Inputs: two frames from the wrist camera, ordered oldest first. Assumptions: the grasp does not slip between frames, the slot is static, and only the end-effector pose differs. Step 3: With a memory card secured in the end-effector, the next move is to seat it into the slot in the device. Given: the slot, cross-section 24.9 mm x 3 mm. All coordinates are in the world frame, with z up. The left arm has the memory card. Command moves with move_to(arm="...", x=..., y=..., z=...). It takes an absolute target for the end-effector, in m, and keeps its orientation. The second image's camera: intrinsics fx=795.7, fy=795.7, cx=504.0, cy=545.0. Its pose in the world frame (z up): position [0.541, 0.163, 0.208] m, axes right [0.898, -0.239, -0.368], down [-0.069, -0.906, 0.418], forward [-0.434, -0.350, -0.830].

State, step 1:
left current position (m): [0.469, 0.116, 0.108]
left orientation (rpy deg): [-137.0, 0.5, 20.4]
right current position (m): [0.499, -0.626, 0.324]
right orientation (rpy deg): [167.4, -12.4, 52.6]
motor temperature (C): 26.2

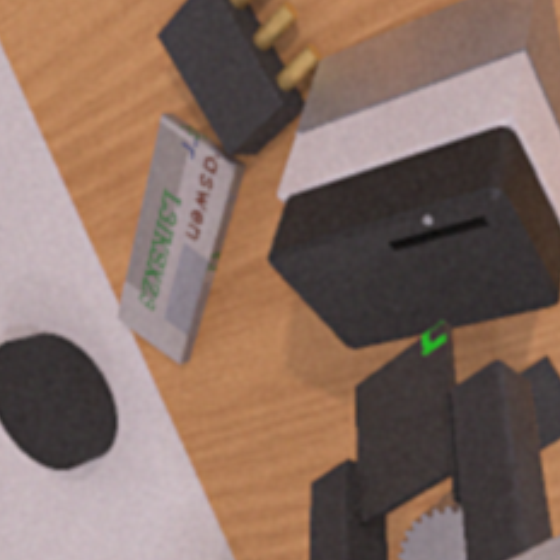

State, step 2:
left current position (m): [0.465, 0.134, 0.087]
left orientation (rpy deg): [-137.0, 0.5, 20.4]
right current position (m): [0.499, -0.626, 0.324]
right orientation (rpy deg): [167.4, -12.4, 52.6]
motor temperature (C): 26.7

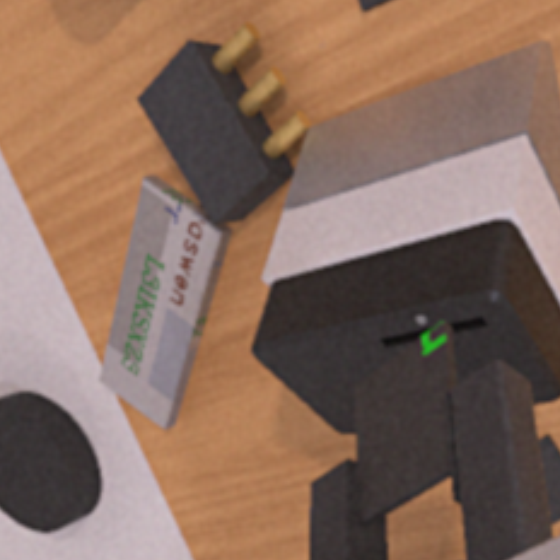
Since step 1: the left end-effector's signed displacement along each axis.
[-0.004, 0.018, -0.021]

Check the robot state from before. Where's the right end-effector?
[0.499, -0.626, 0.324]

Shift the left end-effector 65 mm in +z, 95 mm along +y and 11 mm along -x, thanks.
move_to(arm="left", x=0.454, y=0.229, z=0.152)
